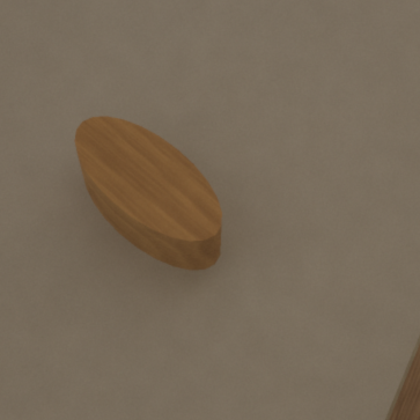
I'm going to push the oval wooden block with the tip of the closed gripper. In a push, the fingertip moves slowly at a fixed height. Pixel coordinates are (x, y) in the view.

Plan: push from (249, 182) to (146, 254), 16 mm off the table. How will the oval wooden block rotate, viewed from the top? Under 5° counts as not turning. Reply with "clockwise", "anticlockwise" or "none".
clockwise
